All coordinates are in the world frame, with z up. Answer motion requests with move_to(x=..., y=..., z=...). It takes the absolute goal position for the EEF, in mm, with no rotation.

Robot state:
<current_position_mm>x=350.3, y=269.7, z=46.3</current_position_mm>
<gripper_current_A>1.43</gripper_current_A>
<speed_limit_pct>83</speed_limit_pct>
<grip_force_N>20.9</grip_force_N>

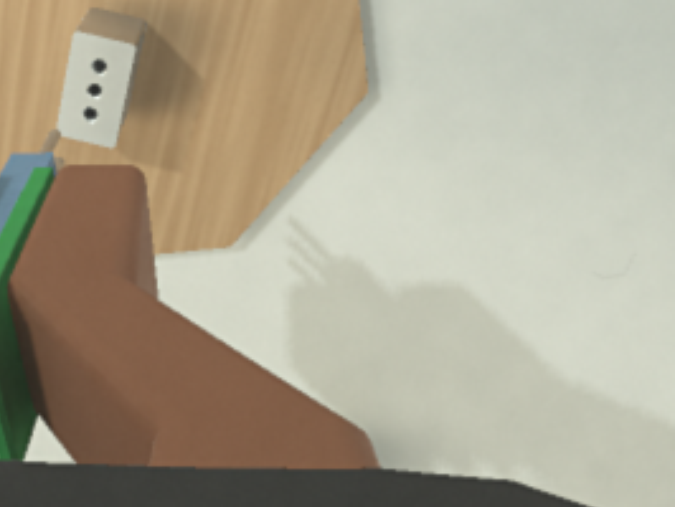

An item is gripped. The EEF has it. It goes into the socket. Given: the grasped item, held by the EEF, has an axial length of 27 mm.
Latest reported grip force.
20.9 N
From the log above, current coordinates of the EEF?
x=350.3, y=269.7, z=46.3
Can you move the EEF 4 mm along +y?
move_to(x=350.3, y=273.7, z=46.3)
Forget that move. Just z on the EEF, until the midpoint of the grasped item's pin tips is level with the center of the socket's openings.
move_to(x=350.3, y=269.7, z=27.0)
